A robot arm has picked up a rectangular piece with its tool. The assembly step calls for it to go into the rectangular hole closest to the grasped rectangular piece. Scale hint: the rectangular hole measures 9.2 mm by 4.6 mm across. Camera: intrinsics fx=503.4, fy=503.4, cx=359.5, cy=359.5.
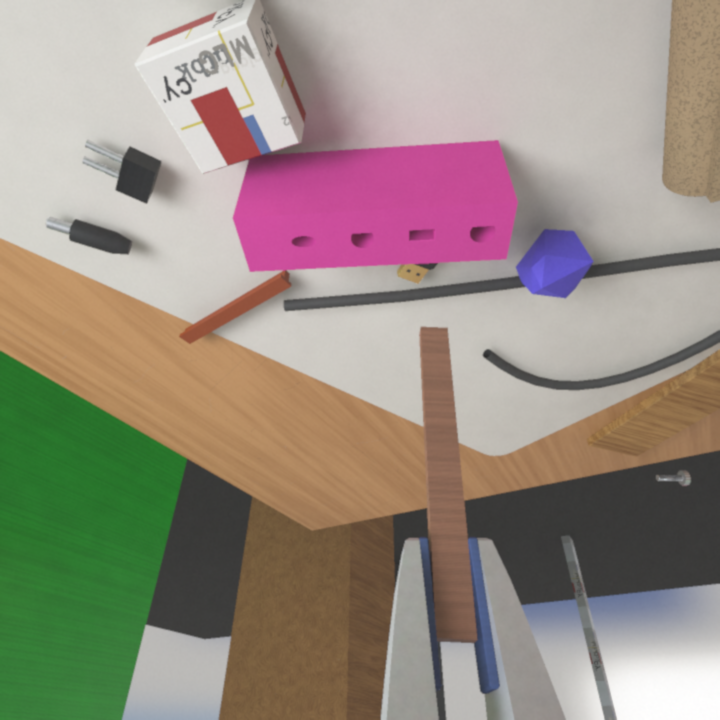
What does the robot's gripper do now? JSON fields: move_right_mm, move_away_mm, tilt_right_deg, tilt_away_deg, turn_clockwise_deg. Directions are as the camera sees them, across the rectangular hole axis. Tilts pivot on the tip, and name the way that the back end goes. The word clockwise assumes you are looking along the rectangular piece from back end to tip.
{"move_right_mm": -0.4, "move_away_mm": -0.6, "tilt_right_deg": 2, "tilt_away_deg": 0, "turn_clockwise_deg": -5}

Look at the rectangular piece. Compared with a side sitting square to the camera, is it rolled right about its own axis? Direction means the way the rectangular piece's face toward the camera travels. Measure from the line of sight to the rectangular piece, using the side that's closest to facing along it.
yes

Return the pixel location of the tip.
x=433, y=331

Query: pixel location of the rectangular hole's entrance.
x=422, y=235

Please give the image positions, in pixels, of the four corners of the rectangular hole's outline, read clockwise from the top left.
x=409, y=231, x=434, y=229, x=434, y=239, x=409, y=241

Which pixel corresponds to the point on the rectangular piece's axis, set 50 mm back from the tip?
x=443, y=480

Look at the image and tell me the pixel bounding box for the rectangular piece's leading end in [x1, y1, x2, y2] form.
[419, 326, 447, 335]

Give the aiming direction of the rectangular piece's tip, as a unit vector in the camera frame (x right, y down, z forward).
[0.04, -0.78, 0.62]

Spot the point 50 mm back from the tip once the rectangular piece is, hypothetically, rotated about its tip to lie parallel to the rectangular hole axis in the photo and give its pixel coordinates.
x=449, y=480

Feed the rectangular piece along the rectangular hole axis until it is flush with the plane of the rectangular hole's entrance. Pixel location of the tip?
x=423, y=236

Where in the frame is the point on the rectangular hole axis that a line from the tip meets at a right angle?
x=431, y=330
